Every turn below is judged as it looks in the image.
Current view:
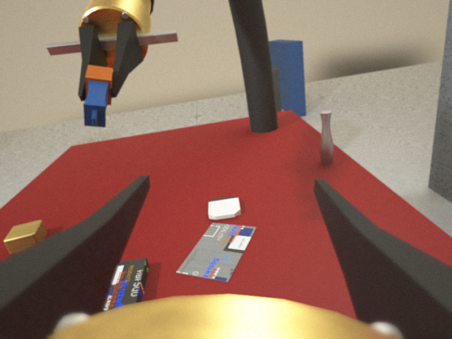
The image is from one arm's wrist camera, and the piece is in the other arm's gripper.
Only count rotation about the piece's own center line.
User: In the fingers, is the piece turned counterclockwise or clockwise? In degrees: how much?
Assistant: Clockwise, 18.6°

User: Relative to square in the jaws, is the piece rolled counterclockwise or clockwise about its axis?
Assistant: Clockwise
